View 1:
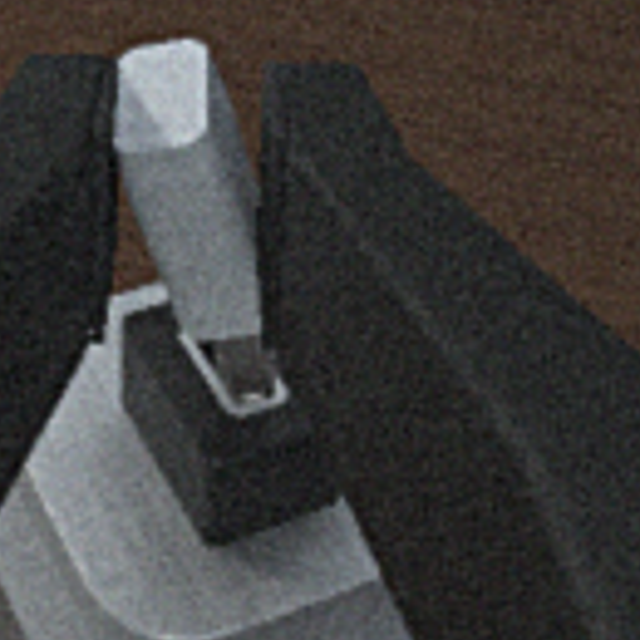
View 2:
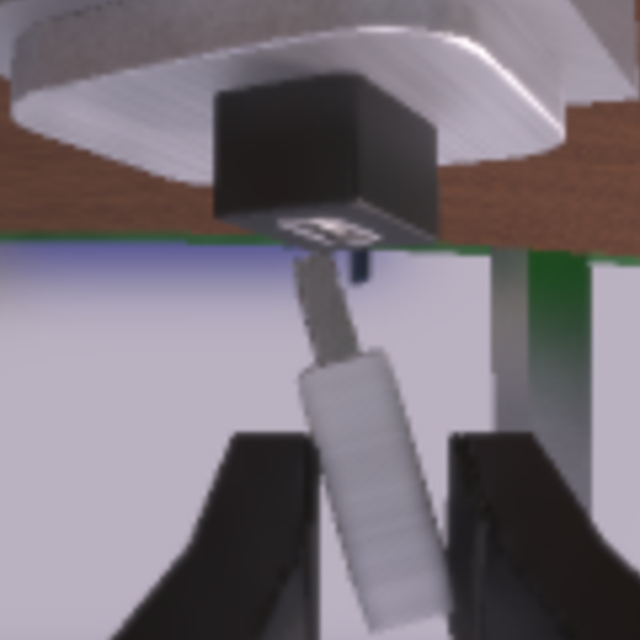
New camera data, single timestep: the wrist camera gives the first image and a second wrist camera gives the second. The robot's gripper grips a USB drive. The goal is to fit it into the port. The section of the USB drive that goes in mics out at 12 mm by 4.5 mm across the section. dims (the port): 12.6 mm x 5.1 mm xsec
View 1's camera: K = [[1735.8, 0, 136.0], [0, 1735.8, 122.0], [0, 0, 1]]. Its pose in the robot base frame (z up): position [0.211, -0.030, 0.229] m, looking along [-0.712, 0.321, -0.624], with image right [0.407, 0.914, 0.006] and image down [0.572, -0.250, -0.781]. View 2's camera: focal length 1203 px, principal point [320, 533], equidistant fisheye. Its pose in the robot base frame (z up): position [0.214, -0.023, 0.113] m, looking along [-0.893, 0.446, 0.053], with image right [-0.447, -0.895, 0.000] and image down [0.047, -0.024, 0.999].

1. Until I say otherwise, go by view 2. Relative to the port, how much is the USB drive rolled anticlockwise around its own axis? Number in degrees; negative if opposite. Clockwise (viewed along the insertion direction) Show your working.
Across its tip, its midline runs from [292, 275] to [331, 264]
Matched to the port, that would run from [295, 277] to [329, 262]
So it's rolled about 27° clockwise
So: -27
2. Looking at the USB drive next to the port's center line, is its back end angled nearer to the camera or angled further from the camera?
Nearer
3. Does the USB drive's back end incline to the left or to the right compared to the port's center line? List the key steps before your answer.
Tip at [312, 270]
30 mm back along its center line: [386, 528]
If it were straight, that would be at [312, 538]
The difference has a component of 73.0 px to the right
At about 9.13 px/mm, that's 73.0 / 9.13 = 8.0 mm
Its back end leans asin(8.0 / 30) = 15° that way, so its tip points to the left
So: Right
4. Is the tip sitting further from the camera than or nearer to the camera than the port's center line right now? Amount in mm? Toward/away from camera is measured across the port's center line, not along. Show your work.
View 2: tip at [312, 270], port at [331, 231]
View 1: tip at [254, 349], port at [232, 363]
Let g be the gap along the axis, d the offset away from view 2's camera, and s the offset to the right in view 2
s ≈ -2.2 mm
In view 2 it looks 4.4 mm out along the axis: 0.98 g + 0.2 d = 4.4
In view 1 it looks 1.7 mm out along the axis: 0.69 g + 0.72 d - 0.03 s = 1.7
Solving: g = 5.0 mm, d = -2.5 mm
So: 2.5 mm nearer
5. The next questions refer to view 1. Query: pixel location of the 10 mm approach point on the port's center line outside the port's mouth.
[236, 300]
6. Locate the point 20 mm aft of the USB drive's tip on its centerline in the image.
[211, 233]
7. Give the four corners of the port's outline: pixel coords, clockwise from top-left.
[188, 333], [228, 320], [278, 395], [237, 409]
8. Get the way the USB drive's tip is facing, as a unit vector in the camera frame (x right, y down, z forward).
[0.27, 0.68, 0.68]
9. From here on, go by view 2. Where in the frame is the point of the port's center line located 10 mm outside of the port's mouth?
[331, 317]
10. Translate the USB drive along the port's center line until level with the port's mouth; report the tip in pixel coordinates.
[312, 226]
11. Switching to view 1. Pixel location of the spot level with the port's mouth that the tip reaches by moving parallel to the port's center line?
[252, 381]
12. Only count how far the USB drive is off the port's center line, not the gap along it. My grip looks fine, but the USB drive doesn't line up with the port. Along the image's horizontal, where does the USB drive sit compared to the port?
To the right of it.
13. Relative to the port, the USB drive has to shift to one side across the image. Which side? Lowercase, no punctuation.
left
